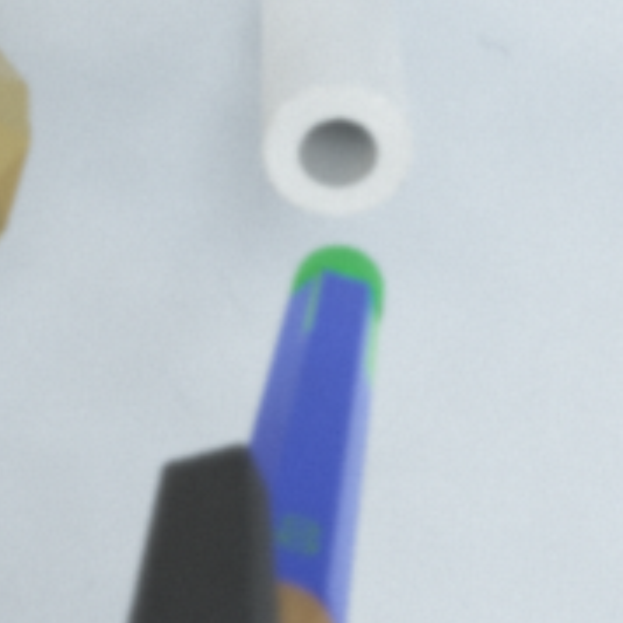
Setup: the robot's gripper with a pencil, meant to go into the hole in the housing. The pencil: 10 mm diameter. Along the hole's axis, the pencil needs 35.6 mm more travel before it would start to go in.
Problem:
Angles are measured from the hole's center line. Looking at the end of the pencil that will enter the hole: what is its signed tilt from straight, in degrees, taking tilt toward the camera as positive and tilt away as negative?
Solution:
-16.4°
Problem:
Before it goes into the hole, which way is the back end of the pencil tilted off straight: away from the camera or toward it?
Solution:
The back end is tilted 16.4° toward the camera.
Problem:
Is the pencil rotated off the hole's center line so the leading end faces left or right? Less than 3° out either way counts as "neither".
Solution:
right
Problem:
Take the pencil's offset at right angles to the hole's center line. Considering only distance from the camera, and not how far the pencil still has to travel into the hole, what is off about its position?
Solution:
It is too close to the camera
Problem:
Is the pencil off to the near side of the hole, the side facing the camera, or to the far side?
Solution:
near
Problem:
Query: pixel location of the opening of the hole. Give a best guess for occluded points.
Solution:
(338, 153)
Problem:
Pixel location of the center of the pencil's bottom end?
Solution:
(339, 285)
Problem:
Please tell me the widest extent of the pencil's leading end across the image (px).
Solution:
74 px
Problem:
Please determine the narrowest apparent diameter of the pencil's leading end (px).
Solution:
69 px
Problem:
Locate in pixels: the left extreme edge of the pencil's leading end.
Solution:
(302, 286)
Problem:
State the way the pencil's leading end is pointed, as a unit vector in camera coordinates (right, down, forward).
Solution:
[0.09, -0.45, 0.89]
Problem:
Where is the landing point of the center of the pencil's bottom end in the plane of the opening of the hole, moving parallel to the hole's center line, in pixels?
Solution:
(329, 127)
